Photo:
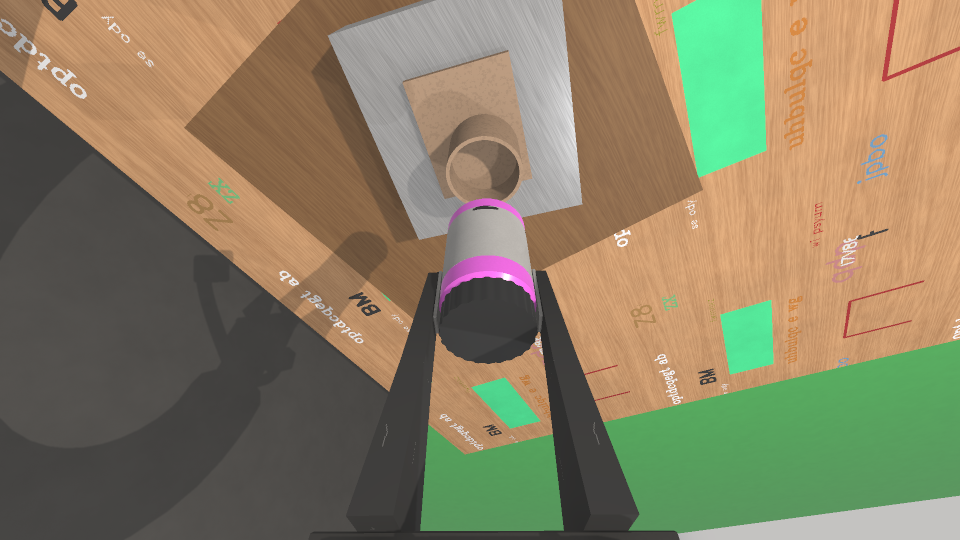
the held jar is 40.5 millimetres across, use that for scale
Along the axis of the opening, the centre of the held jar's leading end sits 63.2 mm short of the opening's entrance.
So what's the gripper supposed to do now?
It's lined up and straight, so slide it straight in.
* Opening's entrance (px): [484, 174]
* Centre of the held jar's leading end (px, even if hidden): [486, 230]
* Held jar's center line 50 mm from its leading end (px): [487, 295]
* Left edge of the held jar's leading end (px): [452, 230]
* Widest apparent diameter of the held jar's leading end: 68 px
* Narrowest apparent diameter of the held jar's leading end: 57 px
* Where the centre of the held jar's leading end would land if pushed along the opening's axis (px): [485, 175]
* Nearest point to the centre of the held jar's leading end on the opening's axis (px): [485, 228]
